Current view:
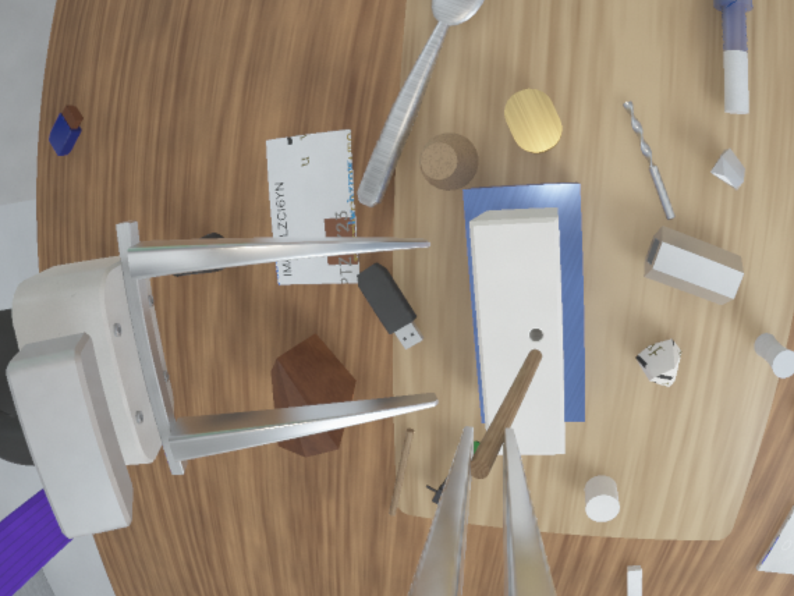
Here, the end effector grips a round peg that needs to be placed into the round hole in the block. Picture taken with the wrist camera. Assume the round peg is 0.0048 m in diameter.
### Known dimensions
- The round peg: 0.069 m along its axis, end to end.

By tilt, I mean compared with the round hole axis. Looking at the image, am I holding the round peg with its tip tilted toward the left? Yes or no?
No

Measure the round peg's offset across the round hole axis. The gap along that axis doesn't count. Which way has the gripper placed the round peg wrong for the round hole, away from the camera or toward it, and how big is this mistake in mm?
Toward the camera, 3.0 mm.

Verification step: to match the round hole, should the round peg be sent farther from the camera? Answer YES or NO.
YES
